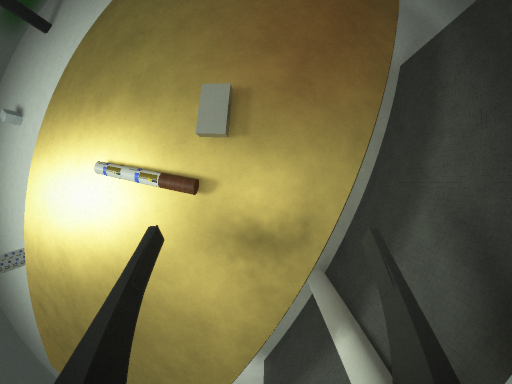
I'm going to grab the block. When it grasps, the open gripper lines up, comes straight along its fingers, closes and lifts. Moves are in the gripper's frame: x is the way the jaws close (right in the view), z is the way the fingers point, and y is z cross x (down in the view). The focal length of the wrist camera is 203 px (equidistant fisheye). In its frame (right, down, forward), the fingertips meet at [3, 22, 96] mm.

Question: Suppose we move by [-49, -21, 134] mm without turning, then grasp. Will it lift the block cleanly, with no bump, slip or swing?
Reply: Yes

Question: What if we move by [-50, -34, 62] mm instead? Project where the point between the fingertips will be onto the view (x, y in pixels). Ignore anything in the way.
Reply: [188, 127]

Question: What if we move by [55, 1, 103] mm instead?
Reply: [323, 149]
